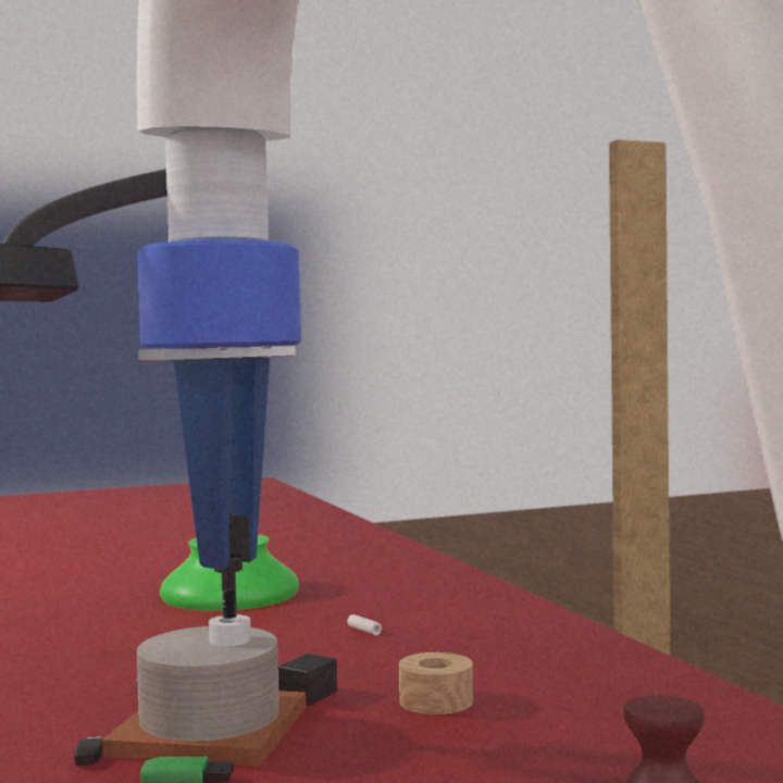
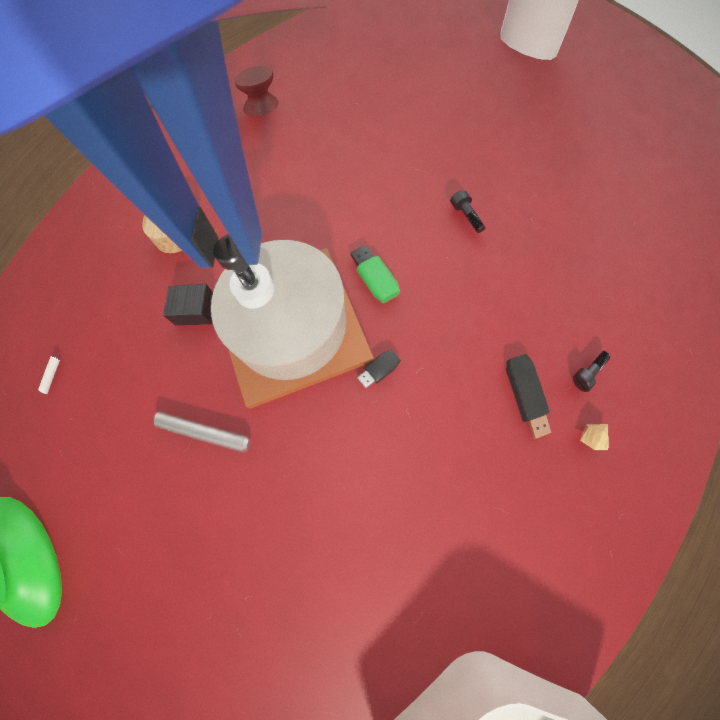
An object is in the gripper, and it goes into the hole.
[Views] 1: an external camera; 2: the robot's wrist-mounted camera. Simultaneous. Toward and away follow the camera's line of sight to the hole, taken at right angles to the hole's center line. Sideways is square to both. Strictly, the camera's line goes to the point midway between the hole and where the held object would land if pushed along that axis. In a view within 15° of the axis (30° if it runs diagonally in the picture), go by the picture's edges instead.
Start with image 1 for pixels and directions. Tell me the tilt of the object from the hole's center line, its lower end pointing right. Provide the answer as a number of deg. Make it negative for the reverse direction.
0.0

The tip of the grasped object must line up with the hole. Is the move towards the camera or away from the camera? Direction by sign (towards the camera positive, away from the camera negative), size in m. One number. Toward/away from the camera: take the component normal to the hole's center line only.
0.0002

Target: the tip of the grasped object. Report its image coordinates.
[229, 616]

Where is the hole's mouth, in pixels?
[229, 620]

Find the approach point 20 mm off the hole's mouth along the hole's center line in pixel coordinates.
[228, 582]

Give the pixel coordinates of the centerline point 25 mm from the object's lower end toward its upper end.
[228, 570]

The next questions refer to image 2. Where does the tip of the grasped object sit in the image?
[248, 279]

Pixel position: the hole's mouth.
[249, 281]

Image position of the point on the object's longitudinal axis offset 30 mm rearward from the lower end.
[230, 249]

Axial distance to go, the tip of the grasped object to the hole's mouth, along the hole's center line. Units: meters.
0.0017 m

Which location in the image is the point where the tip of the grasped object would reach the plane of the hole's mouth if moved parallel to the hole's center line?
[249, 281]

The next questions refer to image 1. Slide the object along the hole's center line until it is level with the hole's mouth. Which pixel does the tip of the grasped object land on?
[229, 620]
